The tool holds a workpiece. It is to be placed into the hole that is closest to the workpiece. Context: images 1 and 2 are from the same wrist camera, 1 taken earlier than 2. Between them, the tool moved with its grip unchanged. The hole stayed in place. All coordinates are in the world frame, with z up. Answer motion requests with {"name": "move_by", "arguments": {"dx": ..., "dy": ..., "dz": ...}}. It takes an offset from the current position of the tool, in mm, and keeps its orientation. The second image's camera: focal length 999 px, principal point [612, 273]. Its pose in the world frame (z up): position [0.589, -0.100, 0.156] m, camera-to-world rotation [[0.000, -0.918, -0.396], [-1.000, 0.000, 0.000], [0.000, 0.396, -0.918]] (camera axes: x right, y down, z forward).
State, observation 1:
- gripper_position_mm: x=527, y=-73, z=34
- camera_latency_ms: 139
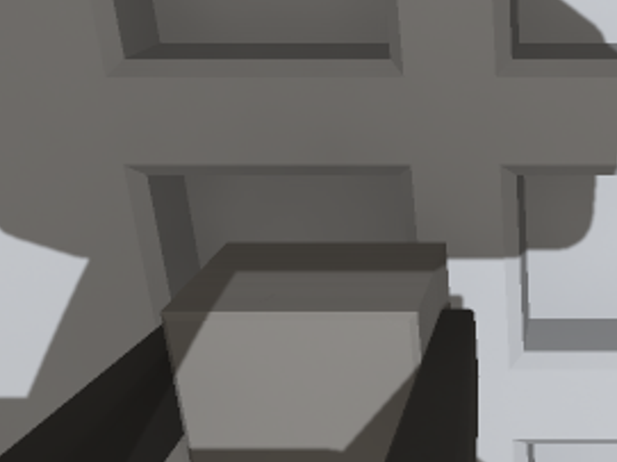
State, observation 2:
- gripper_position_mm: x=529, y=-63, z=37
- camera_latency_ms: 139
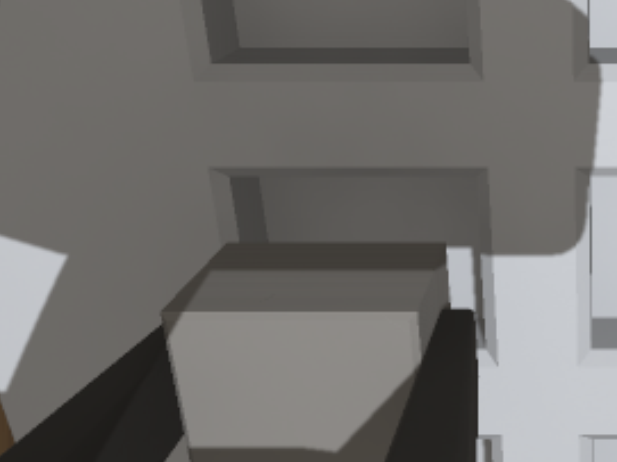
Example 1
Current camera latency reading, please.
139 ms
